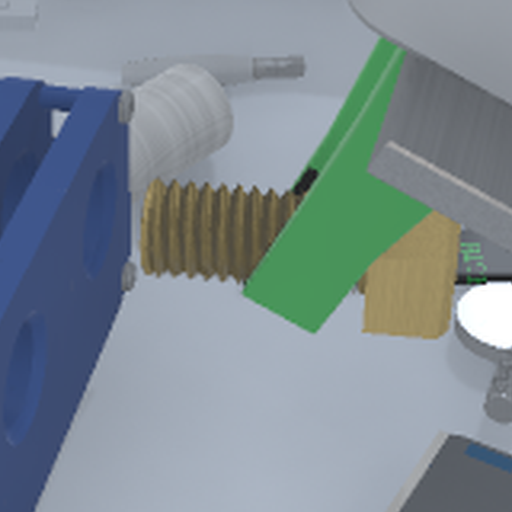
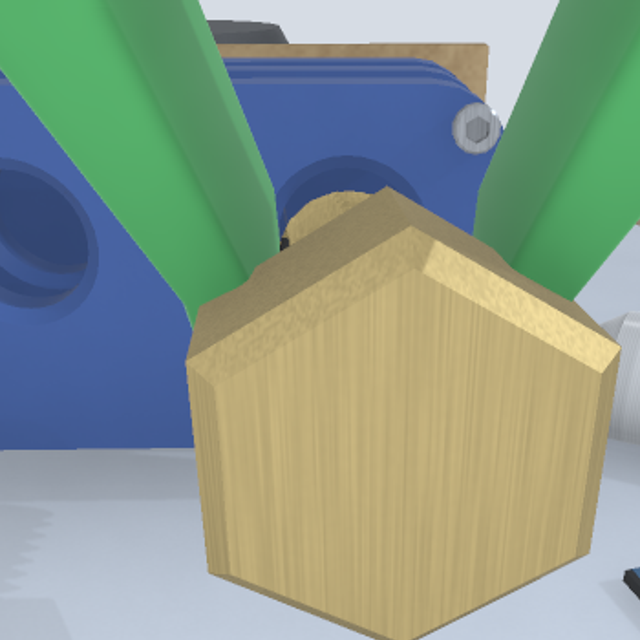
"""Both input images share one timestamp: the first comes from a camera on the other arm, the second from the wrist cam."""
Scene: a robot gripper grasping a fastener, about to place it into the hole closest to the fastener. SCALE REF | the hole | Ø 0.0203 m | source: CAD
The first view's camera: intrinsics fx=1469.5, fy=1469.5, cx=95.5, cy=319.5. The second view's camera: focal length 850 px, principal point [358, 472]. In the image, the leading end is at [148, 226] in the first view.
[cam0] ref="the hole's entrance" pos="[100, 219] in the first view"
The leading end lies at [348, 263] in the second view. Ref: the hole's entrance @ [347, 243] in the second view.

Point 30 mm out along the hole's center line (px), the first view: [247, 241]
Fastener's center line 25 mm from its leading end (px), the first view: [274, 237]
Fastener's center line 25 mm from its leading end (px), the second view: [365, 325]
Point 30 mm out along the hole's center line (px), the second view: [350, 316]
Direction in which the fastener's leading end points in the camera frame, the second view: [-0.09, -0.48, 0.87]
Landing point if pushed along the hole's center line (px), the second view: [347, 243]
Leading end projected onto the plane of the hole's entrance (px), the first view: [100, 219]
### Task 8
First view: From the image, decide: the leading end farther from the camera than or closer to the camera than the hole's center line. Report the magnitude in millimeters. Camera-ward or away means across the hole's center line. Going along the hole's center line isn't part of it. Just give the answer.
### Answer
0 mm
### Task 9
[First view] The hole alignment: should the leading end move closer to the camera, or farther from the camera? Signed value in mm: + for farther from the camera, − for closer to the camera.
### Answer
0
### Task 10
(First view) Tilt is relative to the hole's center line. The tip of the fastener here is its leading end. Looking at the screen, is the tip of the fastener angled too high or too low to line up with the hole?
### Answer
Too low
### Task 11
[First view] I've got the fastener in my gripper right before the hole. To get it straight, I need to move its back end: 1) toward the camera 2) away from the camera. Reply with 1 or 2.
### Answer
1
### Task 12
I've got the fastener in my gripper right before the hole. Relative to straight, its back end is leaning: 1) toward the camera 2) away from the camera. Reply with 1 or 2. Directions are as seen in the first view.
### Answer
2
